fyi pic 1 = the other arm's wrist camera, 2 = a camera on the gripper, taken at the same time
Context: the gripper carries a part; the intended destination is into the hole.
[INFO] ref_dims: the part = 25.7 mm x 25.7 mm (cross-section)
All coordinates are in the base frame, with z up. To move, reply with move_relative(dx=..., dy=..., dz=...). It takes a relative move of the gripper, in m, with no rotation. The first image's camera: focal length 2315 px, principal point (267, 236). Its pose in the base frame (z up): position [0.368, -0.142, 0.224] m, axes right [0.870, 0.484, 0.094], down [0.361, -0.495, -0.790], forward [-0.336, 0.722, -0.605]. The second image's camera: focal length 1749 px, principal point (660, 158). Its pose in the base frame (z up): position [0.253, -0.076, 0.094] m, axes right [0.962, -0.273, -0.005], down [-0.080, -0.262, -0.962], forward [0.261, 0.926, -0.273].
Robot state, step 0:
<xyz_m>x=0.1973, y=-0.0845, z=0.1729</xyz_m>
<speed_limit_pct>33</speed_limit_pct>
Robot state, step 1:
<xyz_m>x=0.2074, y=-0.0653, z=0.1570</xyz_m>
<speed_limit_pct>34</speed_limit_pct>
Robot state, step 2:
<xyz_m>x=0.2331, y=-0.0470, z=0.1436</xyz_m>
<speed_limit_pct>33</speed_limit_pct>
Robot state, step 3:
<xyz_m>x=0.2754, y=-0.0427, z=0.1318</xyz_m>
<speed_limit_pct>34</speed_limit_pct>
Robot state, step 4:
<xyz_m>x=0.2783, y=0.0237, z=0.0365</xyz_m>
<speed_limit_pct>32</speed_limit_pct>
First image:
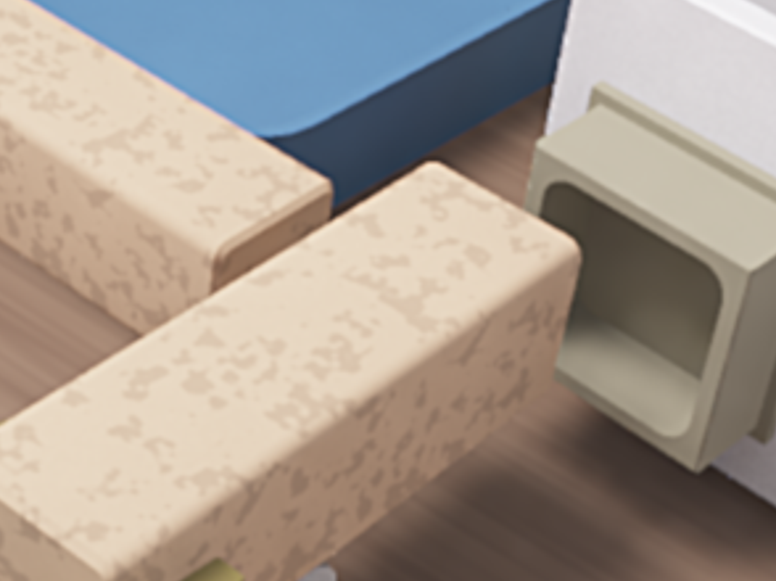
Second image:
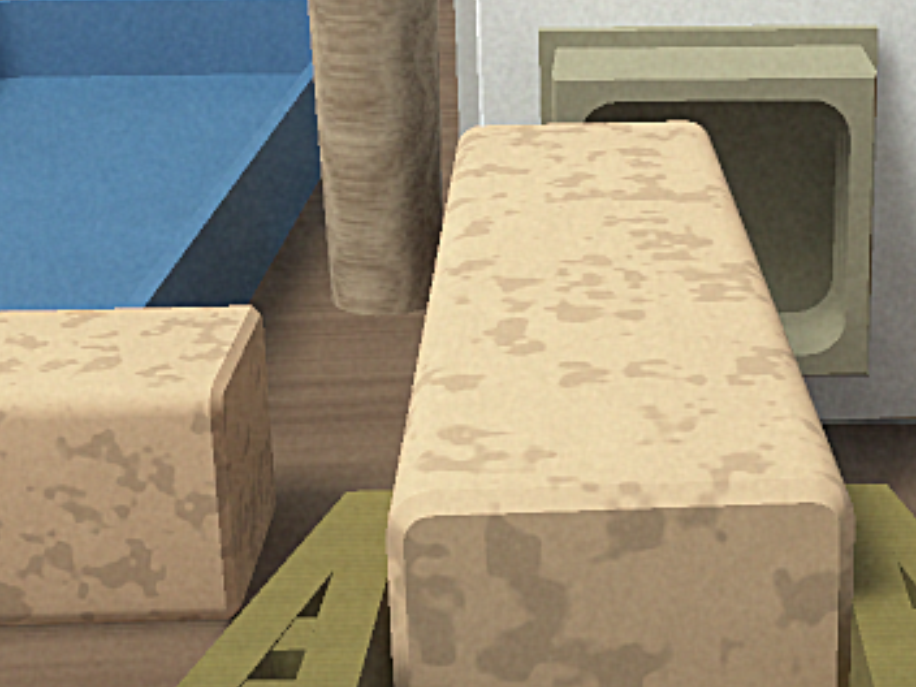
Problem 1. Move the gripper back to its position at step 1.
move_relative(dx=-0.0709, dy=-0.0890, dz=0.1205)

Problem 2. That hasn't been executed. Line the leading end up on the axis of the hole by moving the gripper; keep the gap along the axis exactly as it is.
move_relative(dx=0.0134, dy=-0.0035, dz=-0.0023)
